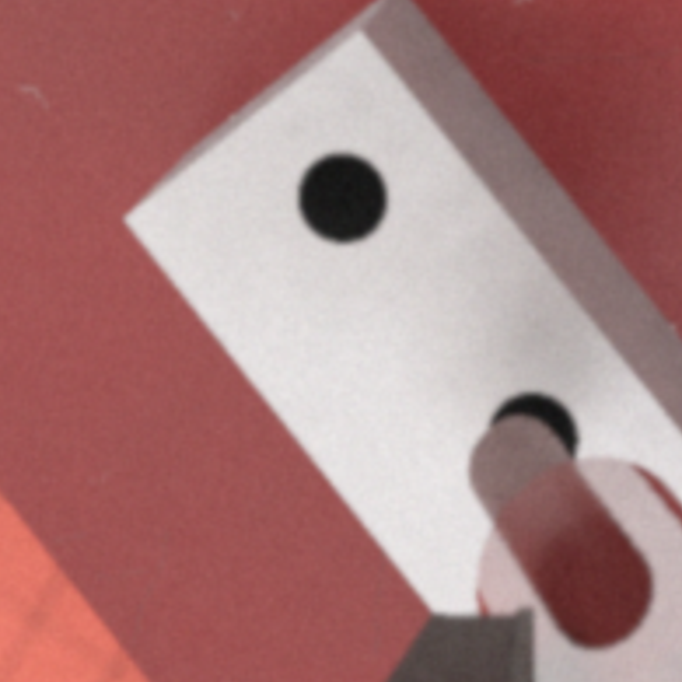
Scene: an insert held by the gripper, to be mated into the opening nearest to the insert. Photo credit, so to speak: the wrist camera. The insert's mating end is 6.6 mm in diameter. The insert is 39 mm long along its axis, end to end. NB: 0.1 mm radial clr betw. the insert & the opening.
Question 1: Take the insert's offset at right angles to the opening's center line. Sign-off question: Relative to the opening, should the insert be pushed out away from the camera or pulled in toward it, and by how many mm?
Out away from the camera, 1.4 mm

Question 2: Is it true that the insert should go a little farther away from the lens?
Yes

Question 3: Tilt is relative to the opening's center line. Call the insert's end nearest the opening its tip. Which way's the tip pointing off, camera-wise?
Away from the camera.

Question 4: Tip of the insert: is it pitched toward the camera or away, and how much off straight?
Away, 5.2°

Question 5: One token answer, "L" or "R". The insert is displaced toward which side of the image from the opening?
L

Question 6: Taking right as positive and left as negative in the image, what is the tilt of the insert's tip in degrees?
-20.4°

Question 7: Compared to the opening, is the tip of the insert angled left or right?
Left.
